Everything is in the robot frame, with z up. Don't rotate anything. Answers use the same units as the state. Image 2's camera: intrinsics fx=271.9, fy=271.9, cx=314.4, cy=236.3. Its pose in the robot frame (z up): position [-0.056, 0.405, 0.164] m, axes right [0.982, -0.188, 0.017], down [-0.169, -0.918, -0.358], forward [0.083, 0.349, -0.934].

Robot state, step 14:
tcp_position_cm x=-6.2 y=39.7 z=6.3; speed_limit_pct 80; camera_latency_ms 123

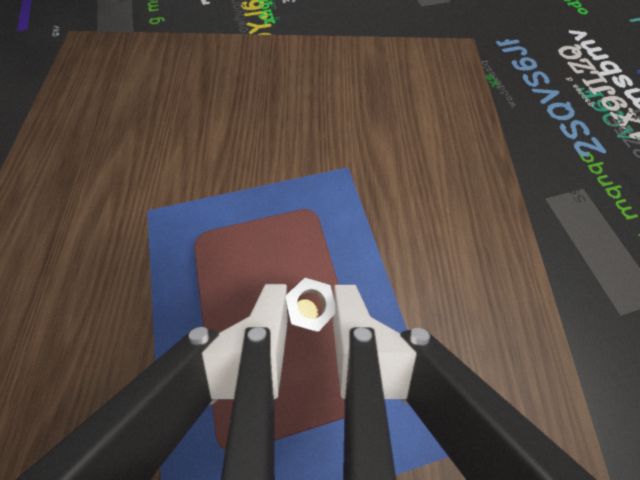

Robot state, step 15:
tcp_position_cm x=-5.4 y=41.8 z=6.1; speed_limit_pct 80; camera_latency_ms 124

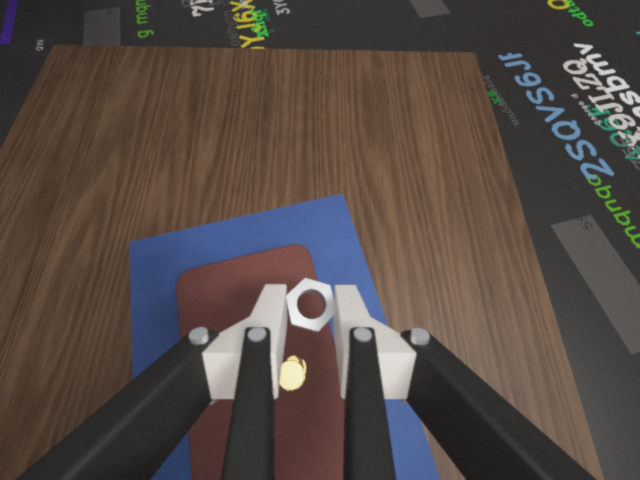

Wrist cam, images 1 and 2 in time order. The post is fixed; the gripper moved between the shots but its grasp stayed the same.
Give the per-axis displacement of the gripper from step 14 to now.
x=0.8 y=2.1 z=-0.2
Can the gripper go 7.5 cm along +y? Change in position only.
x=0.0 y=7.5 z=0.0
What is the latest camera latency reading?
124 ms
